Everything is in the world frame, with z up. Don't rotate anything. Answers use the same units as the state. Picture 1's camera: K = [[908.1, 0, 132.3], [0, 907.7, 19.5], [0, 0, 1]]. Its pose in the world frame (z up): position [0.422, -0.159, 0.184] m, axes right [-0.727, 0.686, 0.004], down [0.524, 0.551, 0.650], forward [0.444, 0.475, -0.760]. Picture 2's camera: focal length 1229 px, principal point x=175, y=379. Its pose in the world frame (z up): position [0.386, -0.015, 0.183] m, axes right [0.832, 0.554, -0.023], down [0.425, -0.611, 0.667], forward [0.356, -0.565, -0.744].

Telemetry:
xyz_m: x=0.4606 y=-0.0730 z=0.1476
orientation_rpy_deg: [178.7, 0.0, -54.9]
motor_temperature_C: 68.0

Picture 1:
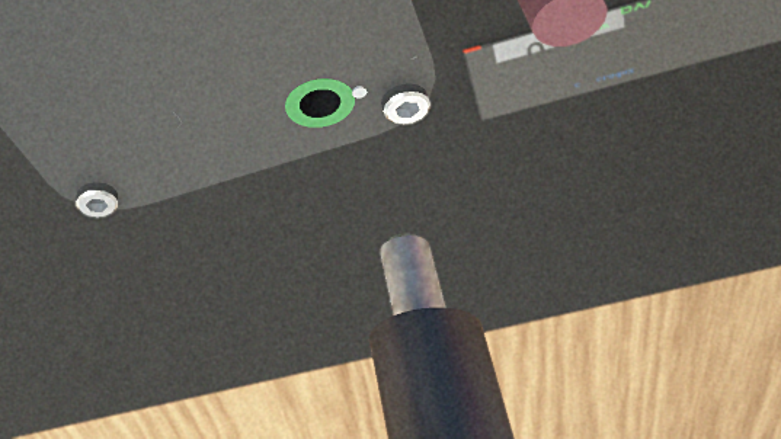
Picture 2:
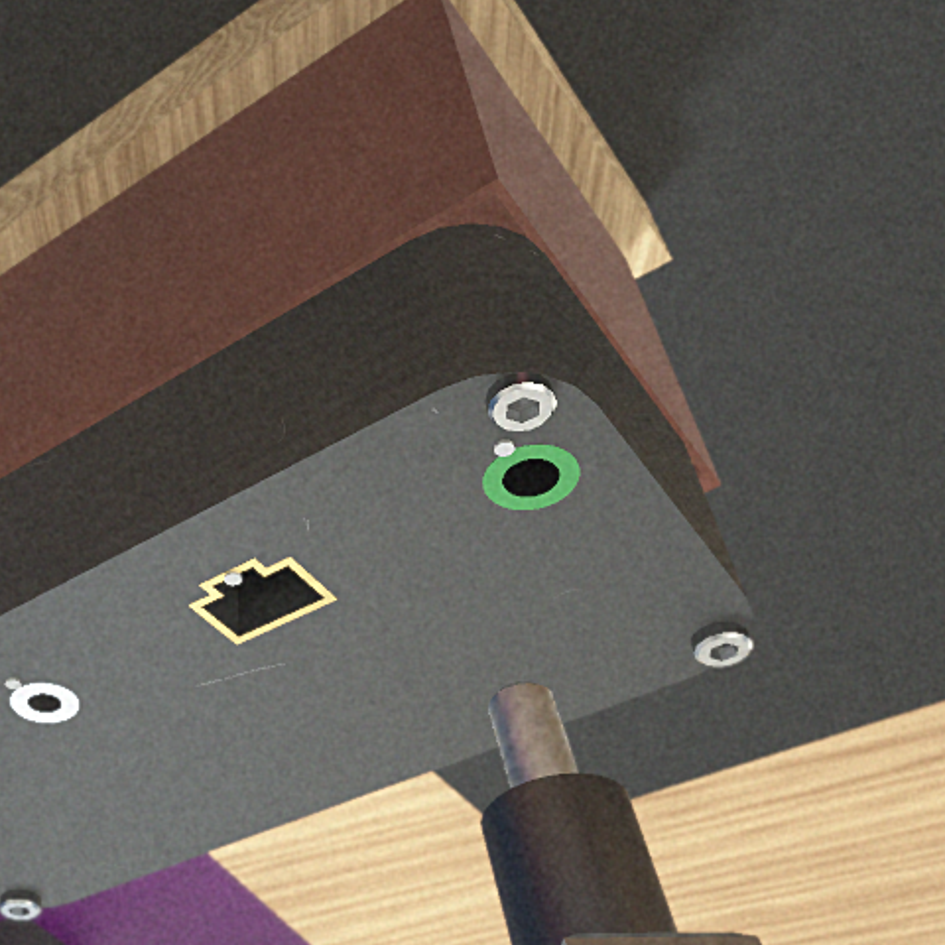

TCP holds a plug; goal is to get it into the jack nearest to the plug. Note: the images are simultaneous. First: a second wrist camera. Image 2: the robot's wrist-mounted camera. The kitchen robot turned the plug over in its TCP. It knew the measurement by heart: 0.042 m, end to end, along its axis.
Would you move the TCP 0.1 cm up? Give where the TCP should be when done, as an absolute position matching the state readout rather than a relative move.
x=0.4606 y=-0.0730 z=0.1486
